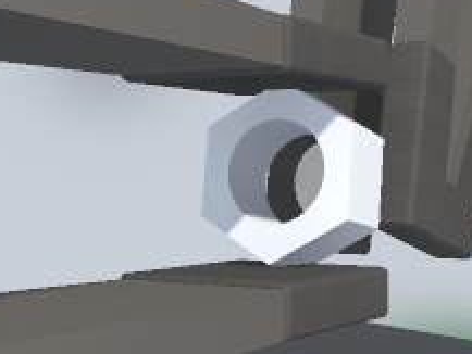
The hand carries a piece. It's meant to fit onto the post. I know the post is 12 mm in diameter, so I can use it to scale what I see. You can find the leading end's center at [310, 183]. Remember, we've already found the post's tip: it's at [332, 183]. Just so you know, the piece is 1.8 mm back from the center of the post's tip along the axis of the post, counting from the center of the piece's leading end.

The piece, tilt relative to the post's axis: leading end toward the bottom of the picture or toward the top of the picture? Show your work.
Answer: Leading end at [310, 183]
10 mm back along its center line: [275, 171]
If it were straight, that would be at [268, 183]
The difference has a component of 11.9 px toward the top of the picture
At about 8.42 px/mm, that's 11.9 / 8.42 = 1.4 mm
Its tail end leans asin(1.4 / 10) = 8° that way, so its leading end points toward the bottom of the picture
Answer: down
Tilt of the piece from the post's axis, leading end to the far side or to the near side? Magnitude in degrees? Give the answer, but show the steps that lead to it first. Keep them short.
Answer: Leading end at [310, 183]
10 mm back along its center line: [275, 171]
If it were straight, that would be at [268, 183]
The difference has a component of 6.6 px to the near side
At about 7.17 px/mm, that's 6.6 / 7.17 = 0.9 mm
Its tail end leans asin(0.9 / 10) = 5° that way, so its leading end points to the far side
Answer: far side, 5°
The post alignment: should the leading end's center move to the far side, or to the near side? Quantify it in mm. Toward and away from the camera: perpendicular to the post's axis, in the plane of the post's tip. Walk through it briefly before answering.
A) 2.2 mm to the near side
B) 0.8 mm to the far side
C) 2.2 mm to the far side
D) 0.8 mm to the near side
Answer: Leading end at [310, 183], post at [332, 183]
Gap along the axis ≈ 1.8 mm
Pushed straight on, it lands at [317, 183]
Its miss has a component of 14.9 px to the far side
Scale that way ≈ 6.88 px/mm
Offset = 14.9 / 6.88 = 2.2 mm
Answer: A
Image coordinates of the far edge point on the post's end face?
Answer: [293, 183]
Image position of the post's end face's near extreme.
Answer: [373, 183]
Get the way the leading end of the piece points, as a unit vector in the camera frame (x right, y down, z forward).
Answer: [0.46, 0.17, 0.87]
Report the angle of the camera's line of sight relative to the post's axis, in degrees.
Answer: 29°
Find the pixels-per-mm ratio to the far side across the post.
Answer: 6.9
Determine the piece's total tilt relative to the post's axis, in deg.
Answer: 10°
